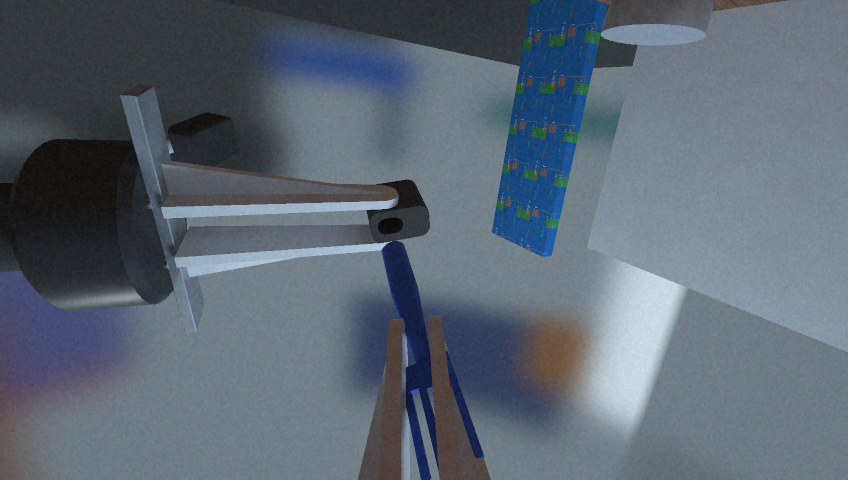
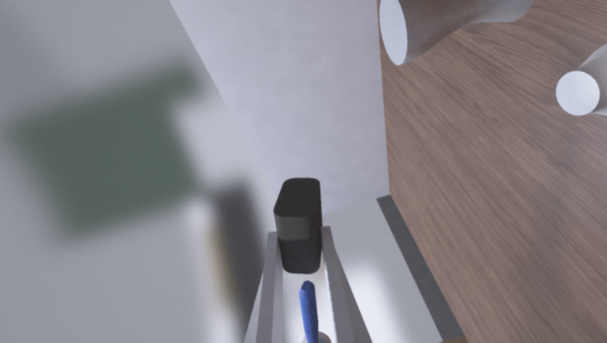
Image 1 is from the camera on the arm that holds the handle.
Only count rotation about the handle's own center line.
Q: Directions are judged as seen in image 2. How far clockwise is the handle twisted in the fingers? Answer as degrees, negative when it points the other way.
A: 14

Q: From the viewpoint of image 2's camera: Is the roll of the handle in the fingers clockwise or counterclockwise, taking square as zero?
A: clockwise

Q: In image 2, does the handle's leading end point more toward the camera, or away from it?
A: toward
